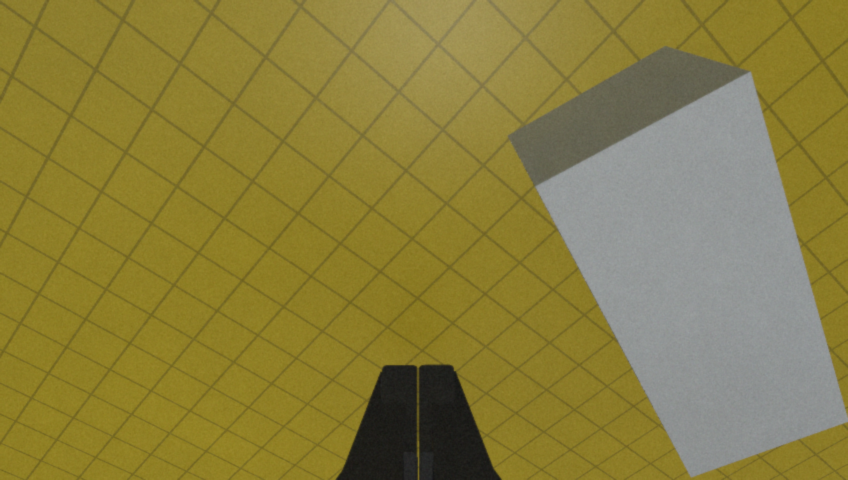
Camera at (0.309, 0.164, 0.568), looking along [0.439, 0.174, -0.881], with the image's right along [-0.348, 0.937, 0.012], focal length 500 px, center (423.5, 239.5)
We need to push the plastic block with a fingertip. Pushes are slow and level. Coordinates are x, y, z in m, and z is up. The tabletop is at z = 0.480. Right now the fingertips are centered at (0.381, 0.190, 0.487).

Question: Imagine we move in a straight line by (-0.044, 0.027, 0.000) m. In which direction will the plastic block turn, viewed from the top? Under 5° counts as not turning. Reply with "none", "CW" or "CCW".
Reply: CW

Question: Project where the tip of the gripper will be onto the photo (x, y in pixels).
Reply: (634, 249)

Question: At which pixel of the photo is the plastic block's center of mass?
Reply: (679, 279)

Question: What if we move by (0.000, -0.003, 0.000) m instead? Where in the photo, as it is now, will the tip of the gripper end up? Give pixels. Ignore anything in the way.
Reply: (405, 378)
